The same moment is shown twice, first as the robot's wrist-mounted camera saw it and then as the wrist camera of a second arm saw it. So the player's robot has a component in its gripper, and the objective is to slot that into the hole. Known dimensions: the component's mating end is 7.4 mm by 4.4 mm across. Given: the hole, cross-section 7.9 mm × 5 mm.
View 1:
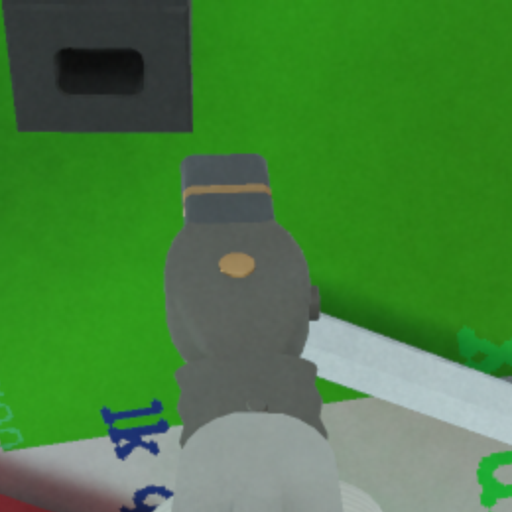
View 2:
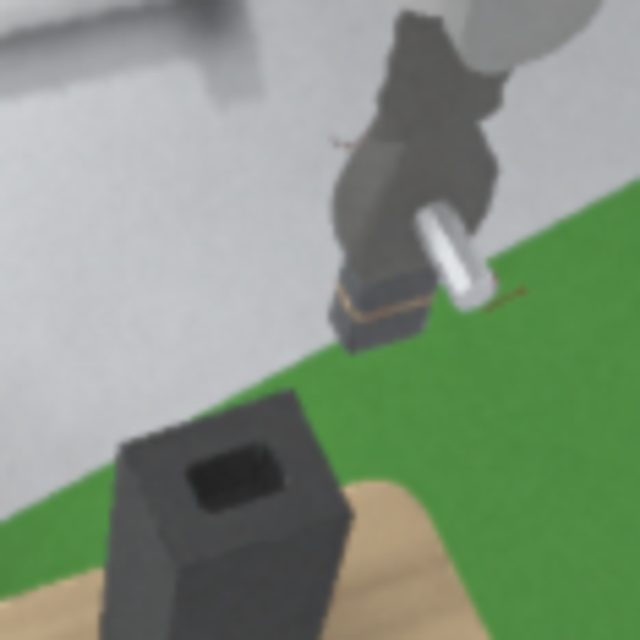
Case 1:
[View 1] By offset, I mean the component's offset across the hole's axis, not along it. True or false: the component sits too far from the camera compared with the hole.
False

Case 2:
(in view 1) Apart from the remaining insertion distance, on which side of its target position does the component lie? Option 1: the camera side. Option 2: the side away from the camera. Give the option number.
1

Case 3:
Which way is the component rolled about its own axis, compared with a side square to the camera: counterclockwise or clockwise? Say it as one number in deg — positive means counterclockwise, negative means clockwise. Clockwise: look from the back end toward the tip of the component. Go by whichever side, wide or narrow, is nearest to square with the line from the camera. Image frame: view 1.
-4.6

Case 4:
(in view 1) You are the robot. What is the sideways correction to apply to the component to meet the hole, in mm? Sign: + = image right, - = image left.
-11 mm

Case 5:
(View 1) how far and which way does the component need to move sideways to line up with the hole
11 mm left

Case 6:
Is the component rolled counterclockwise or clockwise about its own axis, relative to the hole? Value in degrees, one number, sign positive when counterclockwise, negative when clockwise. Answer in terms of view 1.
0.0

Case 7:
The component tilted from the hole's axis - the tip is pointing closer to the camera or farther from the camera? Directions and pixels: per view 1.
farther

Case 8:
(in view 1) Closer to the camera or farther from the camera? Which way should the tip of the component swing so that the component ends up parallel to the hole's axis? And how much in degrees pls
closer, 2.7°

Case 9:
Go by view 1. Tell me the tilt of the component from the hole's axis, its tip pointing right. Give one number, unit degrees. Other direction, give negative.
-2.9

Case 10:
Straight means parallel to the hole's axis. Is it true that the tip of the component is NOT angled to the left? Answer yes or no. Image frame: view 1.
no
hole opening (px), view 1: [100, 73]
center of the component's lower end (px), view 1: [223, 175]
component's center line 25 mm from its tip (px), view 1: [245, 362]
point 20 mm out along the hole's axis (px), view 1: [93, 209]
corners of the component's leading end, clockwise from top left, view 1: [179, 154], [266, 152], [266, 195], [181, 198]
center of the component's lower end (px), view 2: [375, 325]
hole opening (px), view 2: [236, 477]
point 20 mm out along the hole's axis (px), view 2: [259, 354]
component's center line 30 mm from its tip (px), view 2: [445, 80]
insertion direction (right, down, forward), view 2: [-0.04, 0.44, 0.90]
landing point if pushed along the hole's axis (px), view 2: [349, 427]
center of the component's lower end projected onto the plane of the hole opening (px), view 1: [221, 64]
